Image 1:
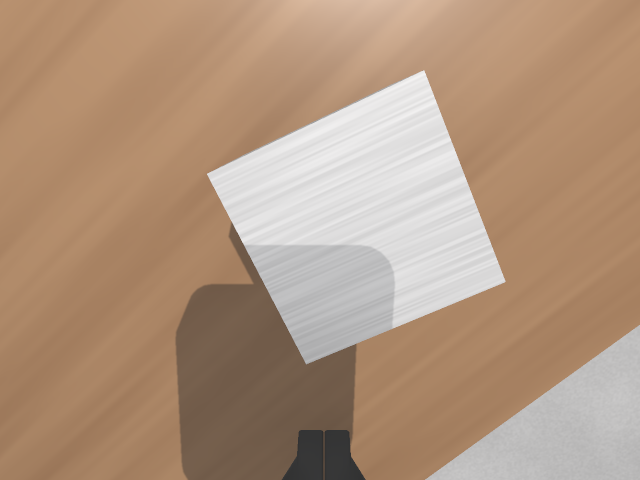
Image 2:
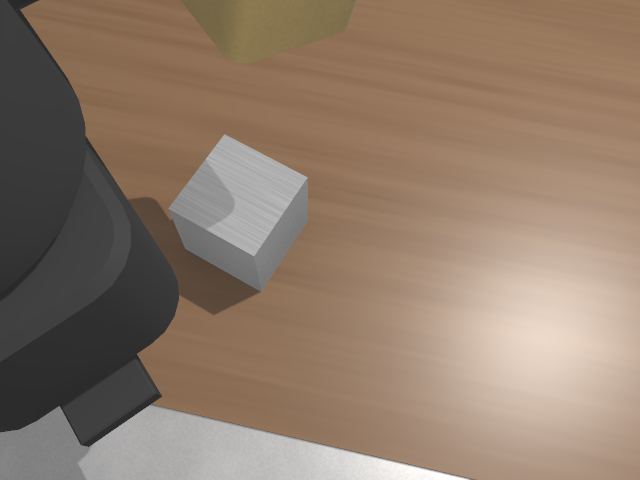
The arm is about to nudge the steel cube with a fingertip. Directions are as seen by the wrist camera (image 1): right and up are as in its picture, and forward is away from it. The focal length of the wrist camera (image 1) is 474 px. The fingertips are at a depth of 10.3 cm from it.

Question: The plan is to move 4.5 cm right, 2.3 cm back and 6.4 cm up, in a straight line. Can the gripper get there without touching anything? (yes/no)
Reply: no

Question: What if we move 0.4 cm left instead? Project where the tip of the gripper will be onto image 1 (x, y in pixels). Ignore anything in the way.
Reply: (303, 454)
